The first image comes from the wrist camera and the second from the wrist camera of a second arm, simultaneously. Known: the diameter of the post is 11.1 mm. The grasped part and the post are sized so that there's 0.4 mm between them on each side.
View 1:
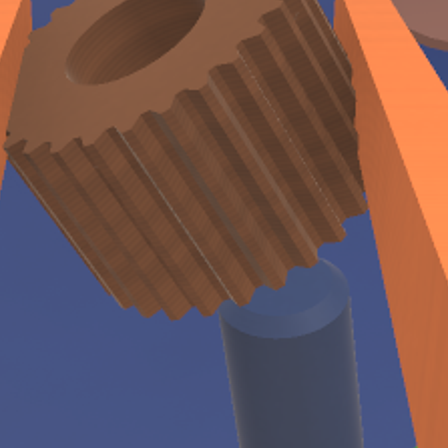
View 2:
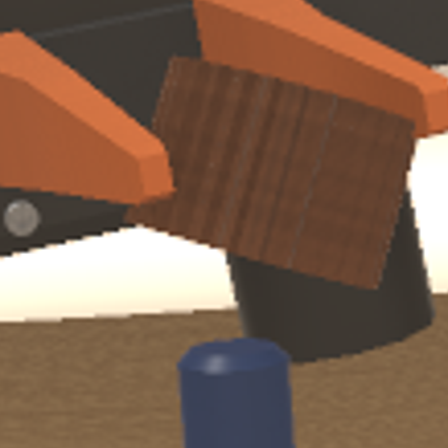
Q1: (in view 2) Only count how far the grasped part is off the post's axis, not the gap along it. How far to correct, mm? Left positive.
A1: 2.5 mm

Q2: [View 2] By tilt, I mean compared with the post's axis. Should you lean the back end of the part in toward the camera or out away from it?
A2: toward

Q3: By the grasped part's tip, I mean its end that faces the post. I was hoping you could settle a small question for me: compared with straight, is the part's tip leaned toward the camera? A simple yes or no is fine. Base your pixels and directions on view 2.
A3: Yes

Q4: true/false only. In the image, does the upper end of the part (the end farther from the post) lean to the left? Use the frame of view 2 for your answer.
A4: false

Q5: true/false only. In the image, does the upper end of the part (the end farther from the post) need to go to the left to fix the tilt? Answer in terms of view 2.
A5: true
